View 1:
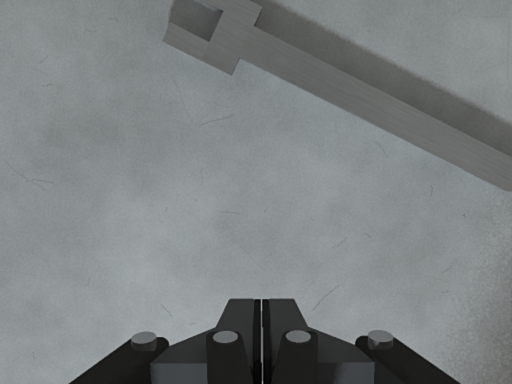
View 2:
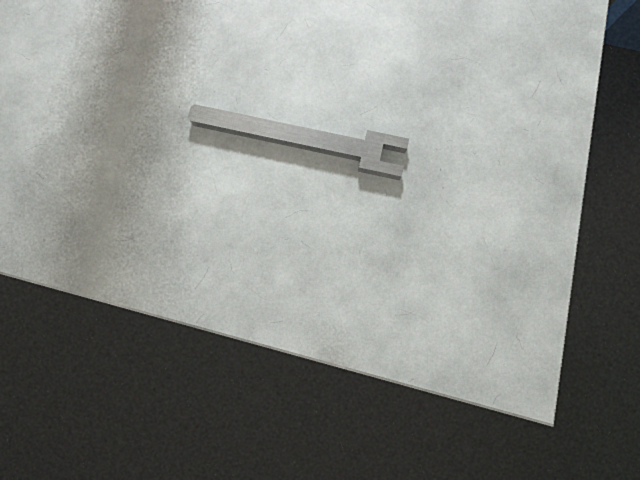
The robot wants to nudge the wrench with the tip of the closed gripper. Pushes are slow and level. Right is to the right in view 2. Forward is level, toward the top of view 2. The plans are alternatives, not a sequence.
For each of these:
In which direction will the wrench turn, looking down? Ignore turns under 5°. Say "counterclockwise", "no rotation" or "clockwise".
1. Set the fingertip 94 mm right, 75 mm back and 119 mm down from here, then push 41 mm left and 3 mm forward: no rotation
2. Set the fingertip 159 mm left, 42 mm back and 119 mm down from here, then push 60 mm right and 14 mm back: no rotation
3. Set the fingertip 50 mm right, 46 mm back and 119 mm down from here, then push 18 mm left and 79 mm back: clockwise
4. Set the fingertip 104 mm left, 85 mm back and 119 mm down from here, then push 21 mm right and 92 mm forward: clockwise
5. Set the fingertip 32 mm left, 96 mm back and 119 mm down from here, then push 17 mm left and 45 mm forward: clockwise
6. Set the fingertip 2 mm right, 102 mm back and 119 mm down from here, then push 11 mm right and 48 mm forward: counterclockwise
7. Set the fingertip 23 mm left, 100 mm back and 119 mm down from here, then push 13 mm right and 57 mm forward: counterclockwise
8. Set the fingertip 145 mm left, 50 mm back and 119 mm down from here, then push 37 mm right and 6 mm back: no rotation
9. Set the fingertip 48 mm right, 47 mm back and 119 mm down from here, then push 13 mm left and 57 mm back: clockwise
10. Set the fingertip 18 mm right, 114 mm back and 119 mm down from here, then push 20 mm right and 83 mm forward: counterclockwise
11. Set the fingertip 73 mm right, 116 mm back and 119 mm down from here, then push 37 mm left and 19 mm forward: no rotation
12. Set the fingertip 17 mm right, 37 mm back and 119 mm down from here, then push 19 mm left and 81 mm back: clockwise
